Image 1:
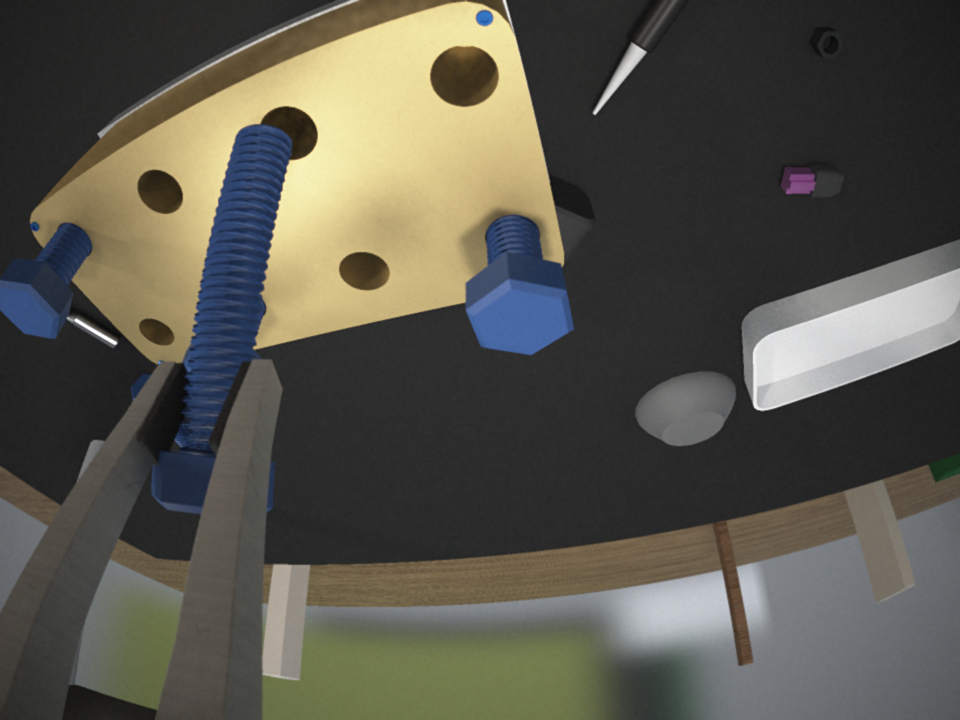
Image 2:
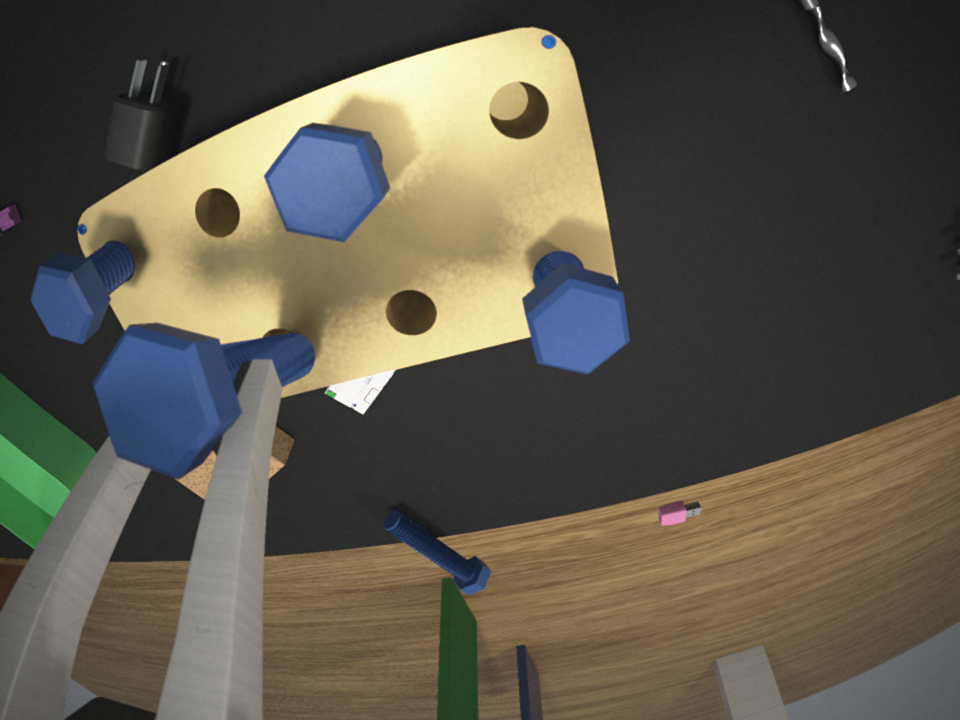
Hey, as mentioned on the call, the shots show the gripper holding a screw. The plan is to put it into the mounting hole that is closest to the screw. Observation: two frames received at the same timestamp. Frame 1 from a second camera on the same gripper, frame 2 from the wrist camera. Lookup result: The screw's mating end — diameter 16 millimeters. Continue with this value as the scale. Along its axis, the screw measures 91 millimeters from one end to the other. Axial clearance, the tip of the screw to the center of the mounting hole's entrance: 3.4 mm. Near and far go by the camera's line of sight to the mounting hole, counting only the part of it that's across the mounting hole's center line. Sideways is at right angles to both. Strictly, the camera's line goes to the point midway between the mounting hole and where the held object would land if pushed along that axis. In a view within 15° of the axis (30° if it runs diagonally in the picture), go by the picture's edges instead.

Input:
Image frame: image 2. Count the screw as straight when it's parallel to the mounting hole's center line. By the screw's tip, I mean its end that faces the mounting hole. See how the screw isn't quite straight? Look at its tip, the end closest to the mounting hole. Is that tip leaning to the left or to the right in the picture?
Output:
Right
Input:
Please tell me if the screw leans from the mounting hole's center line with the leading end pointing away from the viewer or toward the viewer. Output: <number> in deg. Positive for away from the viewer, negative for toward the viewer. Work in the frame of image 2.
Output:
24
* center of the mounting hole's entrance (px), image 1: (288, 134)
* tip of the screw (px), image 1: (264, 140)
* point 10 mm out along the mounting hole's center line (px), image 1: (277, 151)
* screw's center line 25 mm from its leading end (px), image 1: (244, 224)
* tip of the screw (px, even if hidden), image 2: (294, 355)
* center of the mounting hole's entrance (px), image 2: (282, 349)
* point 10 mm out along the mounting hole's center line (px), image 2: (273, 364)
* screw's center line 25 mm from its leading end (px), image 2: (269, 363)
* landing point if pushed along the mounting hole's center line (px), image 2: (297, 350)
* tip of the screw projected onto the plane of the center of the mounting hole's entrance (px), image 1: (268, 134)
